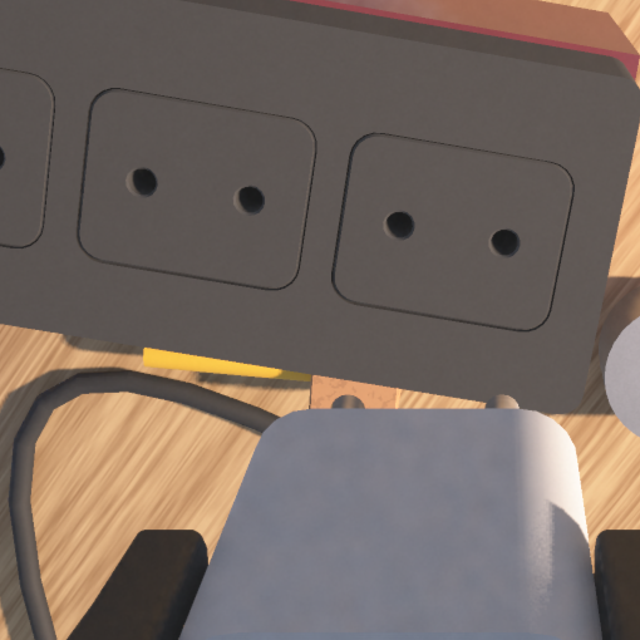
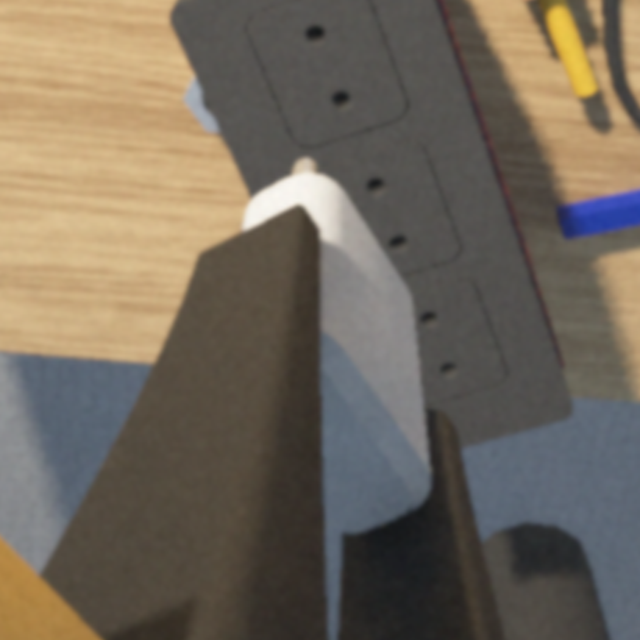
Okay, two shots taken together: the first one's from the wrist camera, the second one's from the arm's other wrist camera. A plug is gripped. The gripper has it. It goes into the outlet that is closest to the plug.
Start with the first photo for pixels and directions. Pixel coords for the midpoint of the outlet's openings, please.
(451, 234)

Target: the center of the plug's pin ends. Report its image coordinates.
(425, 409)

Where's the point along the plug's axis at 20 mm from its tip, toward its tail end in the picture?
(415, 488)

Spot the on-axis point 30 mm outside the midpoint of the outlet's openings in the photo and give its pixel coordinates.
(445, 291)

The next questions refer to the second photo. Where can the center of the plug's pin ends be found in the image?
(332, 207)

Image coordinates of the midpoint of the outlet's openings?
(328, 68)

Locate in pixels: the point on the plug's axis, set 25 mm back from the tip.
(329, 284)

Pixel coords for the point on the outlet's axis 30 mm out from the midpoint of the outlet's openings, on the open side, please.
(326, 117)

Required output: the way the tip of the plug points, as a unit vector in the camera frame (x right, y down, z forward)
[0.00, -0.39, 0.92]

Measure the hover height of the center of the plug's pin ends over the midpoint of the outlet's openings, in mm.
69.4

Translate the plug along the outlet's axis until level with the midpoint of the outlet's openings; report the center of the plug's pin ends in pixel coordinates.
(336, 69)

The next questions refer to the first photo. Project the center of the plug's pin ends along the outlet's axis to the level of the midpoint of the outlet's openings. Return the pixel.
(445, 242)

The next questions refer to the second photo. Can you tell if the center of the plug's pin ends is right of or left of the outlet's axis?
right

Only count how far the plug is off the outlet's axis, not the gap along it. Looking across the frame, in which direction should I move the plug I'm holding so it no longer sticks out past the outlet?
To the left.

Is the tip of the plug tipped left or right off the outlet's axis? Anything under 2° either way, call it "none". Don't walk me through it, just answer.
none

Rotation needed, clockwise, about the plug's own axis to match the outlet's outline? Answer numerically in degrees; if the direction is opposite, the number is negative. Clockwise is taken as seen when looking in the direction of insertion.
10

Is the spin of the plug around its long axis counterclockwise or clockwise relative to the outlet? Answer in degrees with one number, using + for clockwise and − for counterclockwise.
-10
